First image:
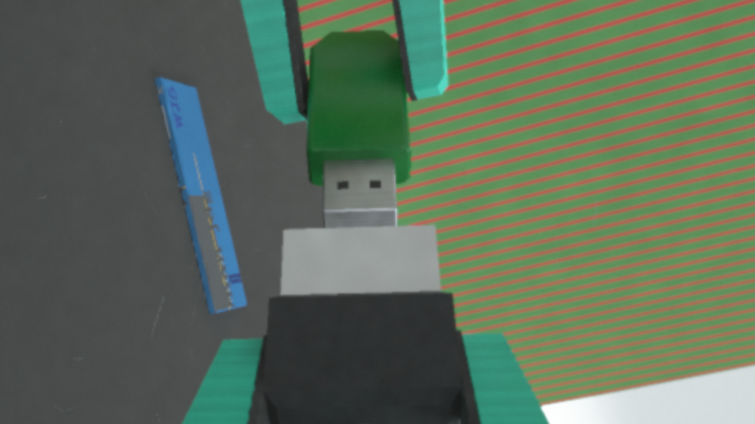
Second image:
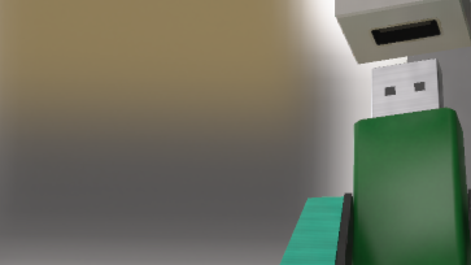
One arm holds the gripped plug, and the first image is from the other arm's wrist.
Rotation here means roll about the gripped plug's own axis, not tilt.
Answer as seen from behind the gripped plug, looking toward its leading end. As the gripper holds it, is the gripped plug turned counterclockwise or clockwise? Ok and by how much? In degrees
11° counterclockwise

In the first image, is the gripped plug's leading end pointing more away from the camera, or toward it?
Toward

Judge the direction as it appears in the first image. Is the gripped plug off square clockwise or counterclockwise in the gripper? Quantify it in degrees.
11° clockwise
